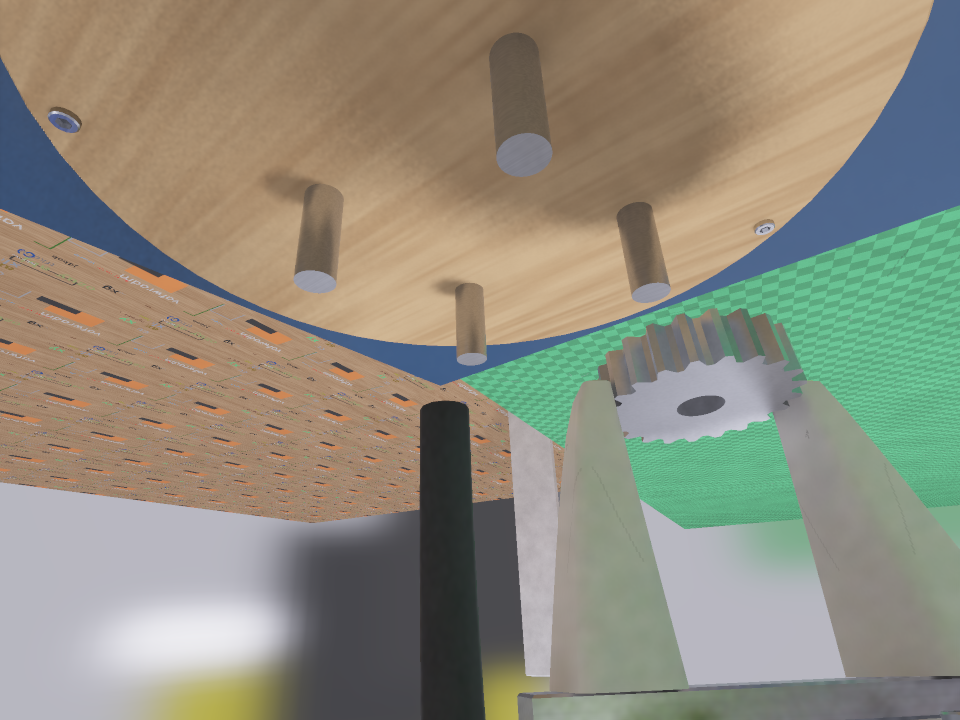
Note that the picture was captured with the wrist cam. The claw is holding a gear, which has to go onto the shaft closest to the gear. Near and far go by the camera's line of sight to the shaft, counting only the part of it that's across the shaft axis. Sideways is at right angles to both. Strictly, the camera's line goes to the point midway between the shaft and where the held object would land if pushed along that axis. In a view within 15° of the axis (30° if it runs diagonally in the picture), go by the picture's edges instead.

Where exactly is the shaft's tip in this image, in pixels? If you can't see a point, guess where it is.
(651, 293)
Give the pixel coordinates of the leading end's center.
(687, 363)
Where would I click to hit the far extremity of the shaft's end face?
(653, 301)
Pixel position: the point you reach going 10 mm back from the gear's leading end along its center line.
(698, 397)
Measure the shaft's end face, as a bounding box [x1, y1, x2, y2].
[631, 282, 670, 302]
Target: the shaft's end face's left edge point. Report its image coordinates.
(631, 297)
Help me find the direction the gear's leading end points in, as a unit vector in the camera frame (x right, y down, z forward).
[-0.04, -0.85, 0.53]
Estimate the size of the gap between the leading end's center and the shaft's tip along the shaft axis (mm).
25.5
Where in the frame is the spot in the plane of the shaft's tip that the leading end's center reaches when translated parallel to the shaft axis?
(668, 279)
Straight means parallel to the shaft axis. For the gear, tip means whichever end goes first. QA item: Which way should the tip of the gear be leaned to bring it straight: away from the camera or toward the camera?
The tip should be leaned 7° toward the camera.
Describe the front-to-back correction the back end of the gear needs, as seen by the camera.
Leaning away from the camera
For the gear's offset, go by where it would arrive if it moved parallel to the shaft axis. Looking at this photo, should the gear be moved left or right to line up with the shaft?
It should be moved left.
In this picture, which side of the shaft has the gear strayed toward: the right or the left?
It has strayed toward the right.
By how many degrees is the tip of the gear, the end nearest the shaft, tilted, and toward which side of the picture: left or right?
3° to the left
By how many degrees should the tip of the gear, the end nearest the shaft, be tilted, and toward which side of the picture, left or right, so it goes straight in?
3° to the right
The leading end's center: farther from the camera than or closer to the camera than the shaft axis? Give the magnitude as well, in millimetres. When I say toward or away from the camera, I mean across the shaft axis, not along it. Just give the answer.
5.0 mm closer
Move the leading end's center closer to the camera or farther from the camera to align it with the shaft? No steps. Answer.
Farther
